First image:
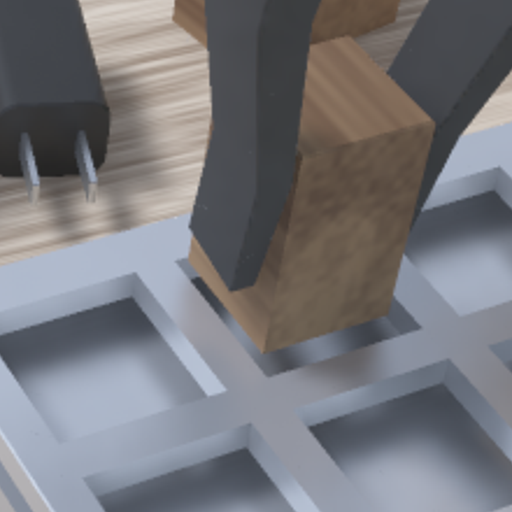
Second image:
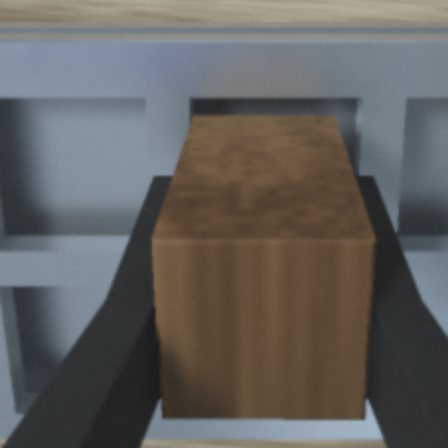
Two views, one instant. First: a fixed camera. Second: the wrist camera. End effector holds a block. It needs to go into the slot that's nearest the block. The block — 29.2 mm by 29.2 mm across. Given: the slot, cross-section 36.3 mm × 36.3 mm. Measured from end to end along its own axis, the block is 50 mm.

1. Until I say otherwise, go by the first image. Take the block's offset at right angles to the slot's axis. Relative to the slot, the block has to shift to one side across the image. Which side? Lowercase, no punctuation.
right
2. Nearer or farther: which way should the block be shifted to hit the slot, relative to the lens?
Farther
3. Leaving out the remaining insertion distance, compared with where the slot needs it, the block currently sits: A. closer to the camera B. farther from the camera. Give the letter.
A
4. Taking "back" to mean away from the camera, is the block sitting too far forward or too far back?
too far forward
